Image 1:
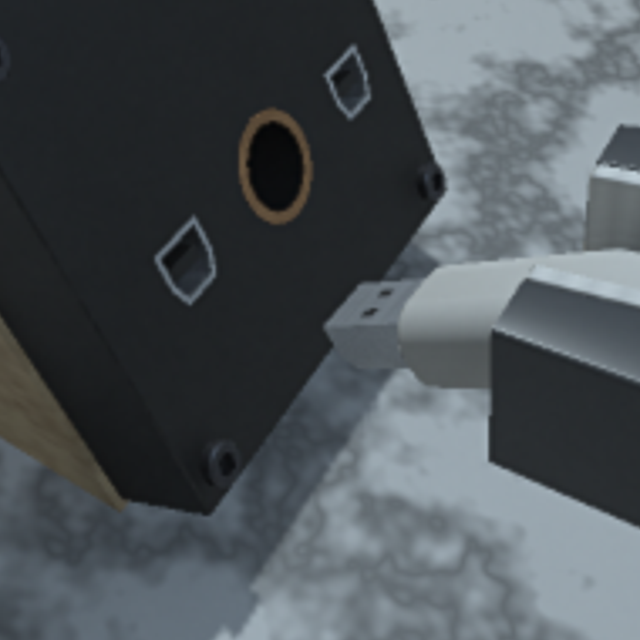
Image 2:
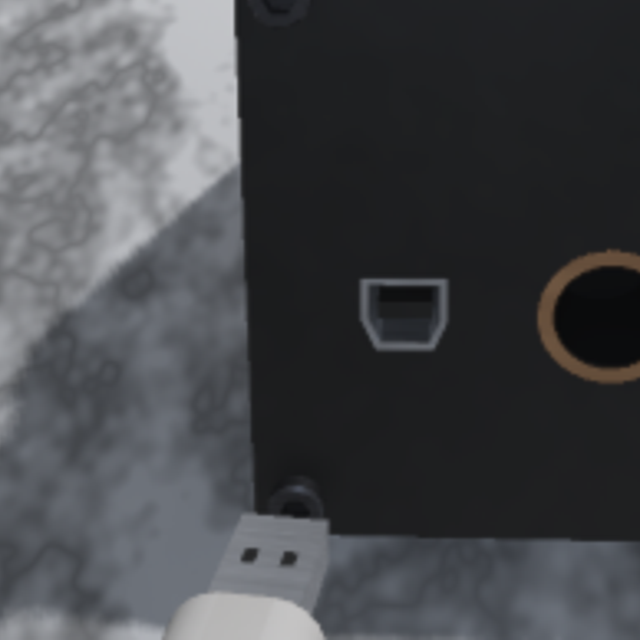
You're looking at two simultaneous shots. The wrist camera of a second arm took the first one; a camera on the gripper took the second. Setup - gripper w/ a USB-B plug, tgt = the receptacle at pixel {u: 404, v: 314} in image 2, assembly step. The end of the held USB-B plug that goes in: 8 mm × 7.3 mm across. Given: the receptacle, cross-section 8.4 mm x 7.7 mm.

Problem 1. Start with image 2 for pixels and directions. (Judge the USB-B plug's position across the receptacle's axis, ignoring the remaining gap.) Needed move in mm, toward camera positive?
5.1 mm
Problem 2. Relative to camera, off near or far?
Far
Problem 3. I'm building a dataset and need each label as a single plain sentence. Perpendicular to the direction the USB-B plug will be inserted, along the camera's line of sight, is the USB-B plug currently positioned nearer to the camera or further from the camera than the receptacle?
It is positioned further from the camera.
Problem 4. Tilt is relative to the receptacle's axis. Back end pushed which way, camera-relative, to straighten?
Away from the camera.
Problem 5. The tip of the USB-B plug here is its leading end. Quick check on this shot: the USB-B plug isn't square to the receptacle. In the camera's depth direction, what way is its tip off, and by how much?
Away from the camera, 7.1°
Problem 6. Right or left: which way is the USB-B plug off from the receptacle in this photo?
It's off to the left.
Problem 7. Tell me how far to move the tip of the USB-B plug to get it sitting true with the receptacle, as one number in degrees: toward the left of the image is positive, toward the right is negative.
5.9°
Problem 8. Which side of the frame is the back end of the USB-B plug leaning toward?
Left
